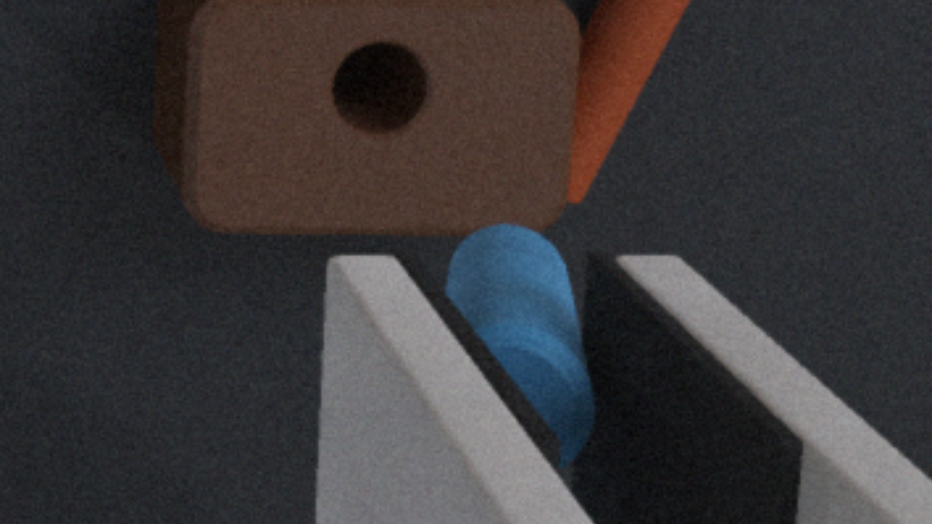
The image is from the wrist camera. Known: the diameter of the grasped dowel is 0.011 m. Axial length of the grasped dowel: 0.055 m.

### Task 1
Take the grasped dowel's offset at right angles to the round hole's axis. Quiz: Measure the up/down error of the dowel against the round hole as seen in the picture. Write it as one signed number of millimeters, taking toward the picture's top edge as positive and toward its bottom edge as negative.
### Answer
-5 mm
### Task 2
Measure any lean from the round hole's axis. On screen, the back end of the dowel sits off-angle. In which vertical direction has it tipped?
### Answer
Up
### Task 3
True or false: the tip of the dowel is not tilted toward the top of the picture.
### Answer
True
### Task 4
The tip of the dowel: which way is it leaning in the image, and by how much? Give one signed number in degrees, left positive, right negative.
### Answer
-18°
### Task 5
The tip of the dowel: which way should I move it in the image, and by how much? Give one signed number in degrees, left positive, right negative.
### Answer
18°
